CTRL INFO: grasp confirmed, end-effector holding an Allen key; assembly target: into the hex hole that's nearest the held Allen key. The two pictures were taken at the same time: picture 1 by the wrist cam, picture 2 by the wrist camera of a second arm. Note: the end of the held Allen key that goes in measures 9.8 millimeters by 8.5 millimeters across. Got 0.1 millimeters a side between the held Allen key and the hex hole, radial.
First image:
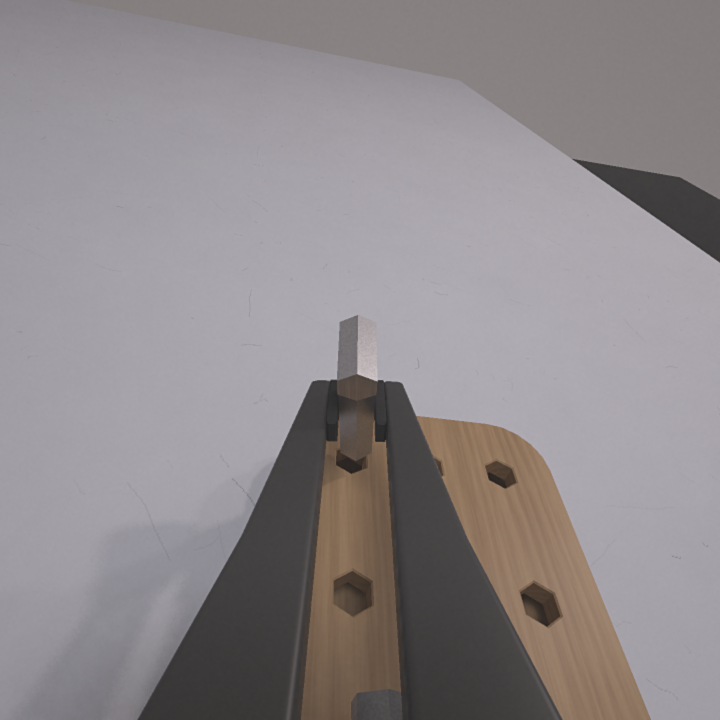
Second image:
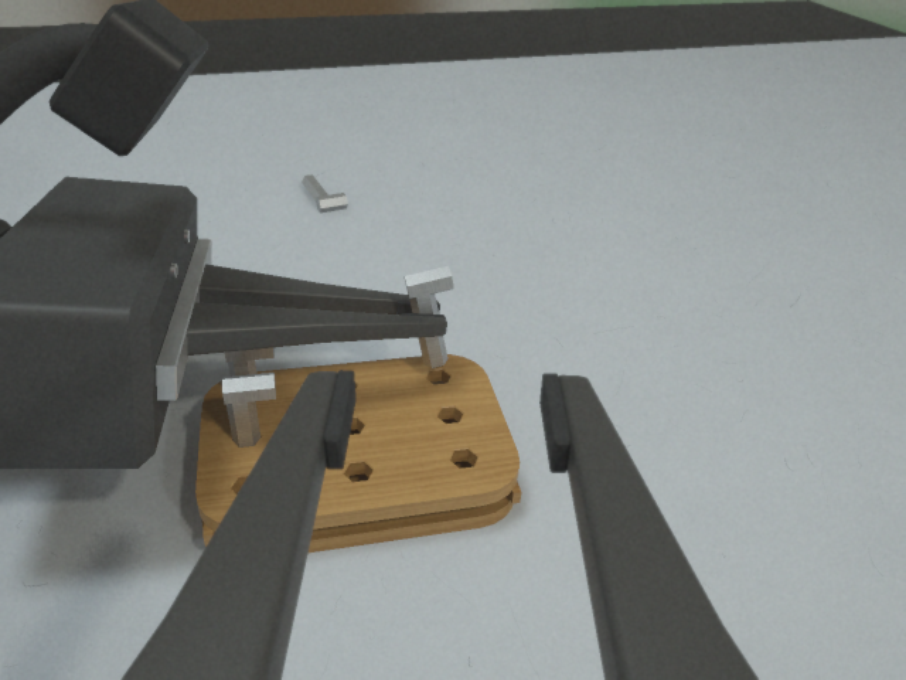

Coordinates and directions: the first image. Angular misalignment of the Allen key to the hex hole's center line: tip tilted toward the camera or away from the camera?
Away
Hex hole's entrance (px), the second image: [438, 376]
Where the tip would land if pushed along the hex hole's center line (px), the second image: [435, 376]

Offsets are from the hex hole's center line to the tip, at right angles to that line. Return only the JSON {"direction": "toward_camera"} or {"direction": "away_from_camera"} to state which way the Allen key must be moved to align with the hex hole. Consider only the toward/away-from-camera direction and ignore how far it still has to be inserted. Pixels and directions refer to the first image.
{"direction": "away_from_camera"}

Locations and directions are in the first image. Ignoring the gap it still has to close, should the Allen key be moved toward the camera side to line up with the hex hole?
No
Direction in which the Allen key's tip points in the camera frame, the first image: [-0.01, 0.63, 0.78]
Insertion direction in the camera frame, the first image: [-0.19, 0.75, 0.63]
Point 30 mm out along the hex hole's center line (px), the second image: [441, 315]
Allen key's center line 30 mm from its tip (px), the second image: [422, 295]
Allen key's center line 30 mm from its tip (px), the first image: [357, 381]
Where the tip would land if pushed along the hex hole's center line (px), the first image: [351, 461]
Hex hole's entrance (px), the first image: [351, 458]

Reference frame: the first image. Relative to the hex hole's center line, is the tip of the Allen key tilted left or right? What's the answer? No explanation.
Right

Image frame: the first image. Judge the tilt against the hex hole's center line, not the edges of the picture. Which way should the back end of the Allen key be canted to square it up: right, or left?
It should be canted right.
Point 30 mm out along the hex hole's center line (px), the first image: [372, 383]
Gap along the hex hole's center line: 7.1 mm
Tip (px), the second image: [436, 362]
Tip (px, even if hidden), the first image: [356, 445]

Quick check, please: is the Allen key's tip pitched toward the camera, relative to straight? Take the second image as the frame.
Yes
